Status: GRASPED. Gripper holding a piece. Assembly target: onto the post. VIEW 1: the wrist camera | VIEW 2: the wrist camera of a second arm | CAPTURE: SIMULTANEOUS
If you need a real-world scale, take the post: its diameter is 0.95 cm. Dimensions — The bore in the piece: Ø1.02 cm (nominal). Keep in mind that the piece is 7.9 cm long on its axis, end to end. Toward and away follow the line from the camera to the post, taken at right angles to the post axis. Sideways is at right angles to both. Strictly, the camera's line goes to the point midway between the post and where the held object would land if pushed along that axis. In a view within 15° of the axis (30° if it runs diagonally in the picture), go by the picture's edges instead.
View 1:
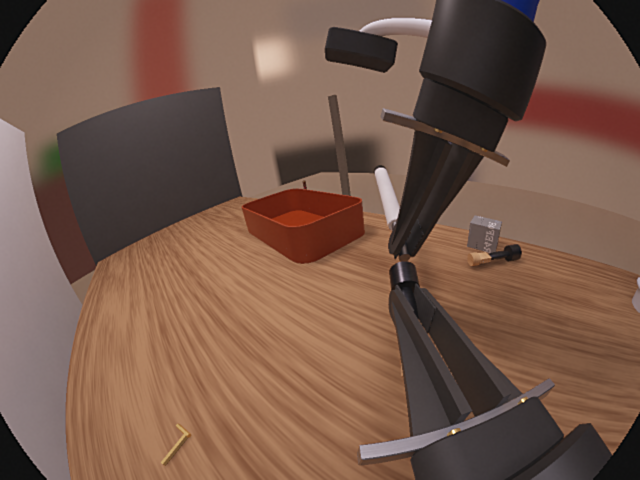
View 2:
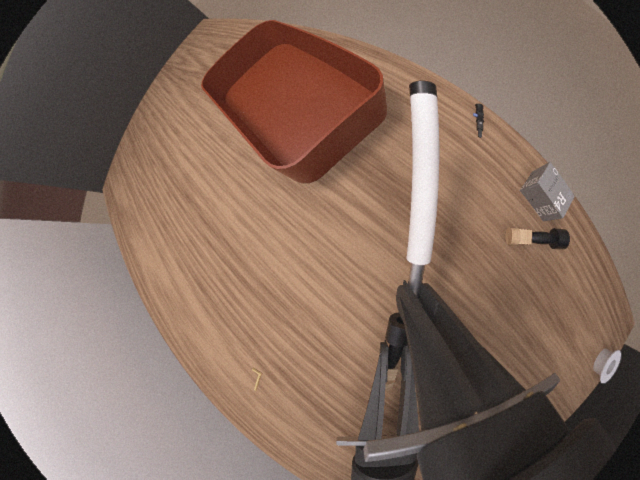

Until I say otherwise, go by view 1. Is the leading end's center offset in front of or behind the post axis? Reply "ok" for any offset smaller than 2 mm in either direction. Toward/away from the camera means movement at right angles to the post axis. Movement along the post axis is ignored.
ok
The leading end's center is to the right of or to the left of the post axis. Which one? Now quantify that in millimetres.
left, 4 mm
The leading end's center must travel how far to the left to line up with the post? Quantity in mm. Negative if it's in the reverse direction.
-4
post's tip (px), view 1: (404, 258)
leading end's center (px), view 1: (402, 270)
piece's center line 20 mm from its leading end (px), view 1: (406, 292)
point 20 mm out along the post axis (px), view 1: (409, 278)
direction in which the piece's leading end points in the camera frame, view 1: [0.10, -0.69, 0.72]
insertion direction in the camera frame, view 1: [0.07, -0.70, 0.71]
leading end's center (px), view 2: (402, 320)
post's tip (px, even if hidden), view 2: (409, 310)
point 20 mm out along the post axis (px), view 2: (405, 332)
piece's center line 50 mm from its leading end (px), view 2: (390, 365)
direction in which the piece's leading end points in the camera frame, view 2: [0.01, -0.95, -0.30]
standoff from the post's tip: 10 mm
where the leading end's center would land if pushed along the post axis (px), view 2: (405, 308)
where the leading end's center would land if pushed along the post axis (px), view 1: (400, 259)
